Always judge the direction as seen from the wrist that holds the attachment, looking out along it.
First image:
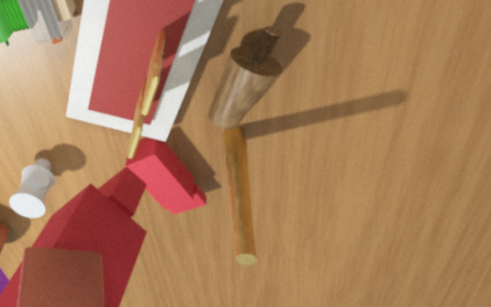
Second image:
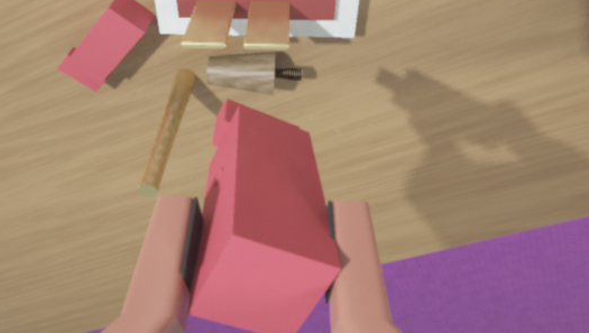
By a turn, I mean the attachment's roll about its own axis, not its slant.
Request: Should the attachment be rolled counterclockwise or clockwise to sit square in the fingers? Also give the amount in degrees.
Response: counterclockwise, 25 degrees
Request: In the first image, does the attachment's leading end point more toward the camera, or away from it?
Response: away
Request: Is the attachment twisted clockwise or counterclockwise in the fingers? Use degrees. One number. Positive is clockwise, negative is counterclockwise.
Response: 25
